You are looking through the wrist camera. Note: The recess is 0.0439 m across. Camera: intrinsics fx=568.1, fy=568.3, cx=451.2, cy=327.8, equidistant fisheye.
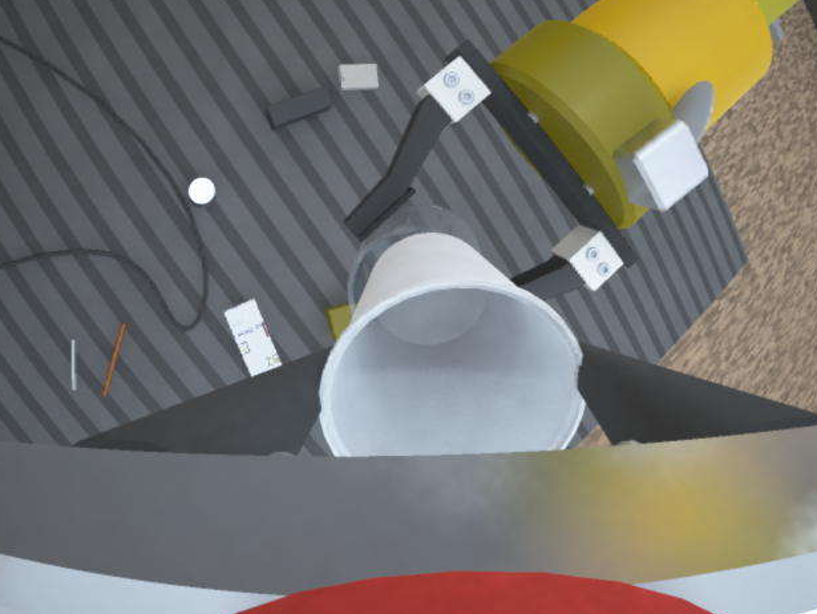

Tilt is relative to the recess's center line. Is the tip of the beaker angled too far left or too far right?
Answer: Too far left
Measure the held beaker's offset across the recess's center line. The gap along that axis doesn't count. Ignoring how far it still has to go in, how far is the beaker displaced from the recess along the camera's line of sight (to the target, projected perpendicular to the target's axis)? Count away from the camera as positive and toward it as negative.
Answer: -4 mm
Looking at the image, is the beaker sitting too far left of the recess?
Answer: No
